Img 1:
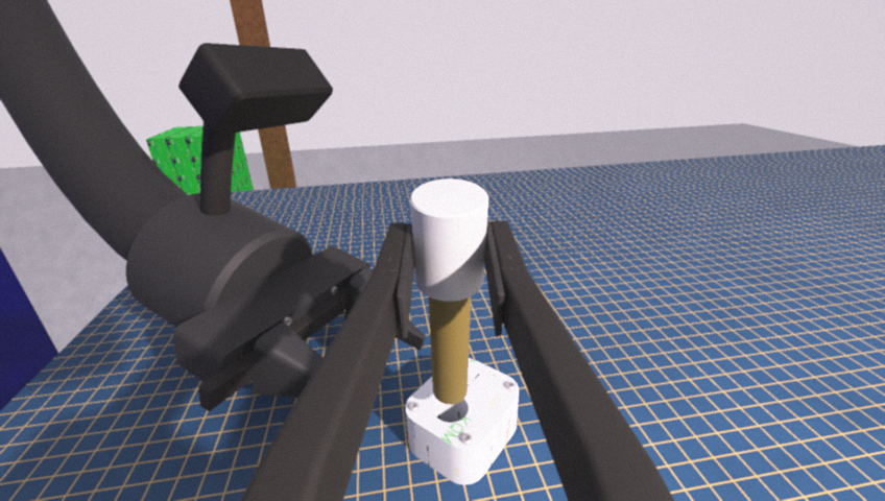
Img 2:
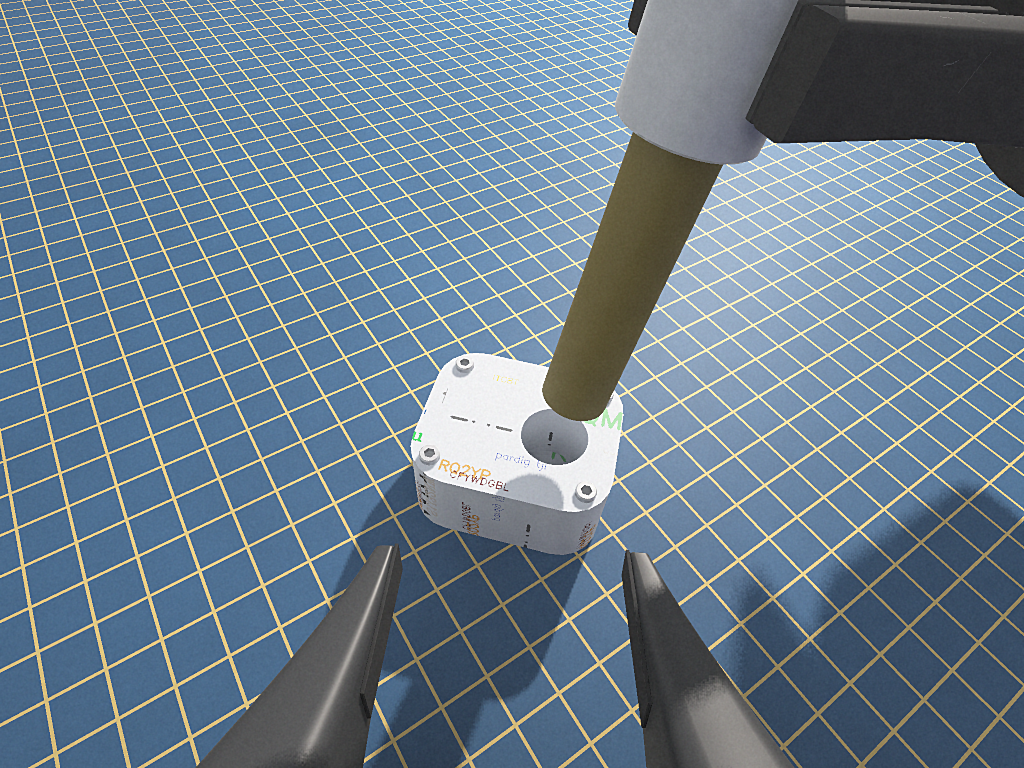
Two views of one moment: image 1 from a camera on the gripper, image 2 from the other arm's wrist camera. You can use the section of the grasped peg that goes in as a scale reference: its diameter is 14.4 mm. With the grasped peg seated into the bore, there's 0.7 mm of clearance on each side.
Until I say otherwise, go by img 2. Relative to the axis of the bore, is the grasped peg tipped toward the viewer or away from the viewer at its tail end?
Away

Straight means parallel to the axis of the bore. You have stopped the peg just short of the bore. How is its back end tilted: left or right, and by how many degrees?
Right, 7°

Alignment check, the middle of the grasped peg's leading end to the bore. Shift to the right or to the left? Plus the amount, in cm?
Left, 0.2 cm

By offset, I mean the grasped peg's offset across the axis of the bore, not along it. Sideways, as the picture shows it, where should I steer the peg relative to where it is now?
Further left

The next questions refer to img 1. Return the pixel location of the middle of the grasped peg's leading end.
(450, 389)

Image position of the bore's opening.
(450, 407)

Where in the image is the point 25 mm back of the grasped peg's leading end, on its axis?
(449, 348)

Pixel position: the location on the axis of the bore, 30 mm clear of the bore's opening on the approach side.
(449, 353)

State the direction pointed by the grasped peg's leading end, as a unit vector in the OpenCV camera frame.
[0.01, 0.81, 0.59]

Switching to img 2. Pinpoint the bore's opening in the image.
(554, 436)

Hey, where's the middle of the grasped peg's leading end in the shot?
(574, 395)

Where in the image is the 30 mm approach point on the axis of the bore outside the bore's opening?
(571, 348)

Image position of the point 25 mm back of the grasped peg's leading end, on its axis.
(611, 306)

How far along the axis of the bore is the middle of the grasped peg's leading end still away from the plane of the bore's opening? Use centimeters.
1.4 cm

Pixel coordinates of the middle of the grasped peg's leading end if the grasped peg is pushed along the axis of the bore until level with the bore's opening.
(566, 431)

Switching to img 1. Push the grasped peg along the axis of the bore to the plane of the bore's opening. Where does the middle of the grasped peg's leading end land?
(450, 413)
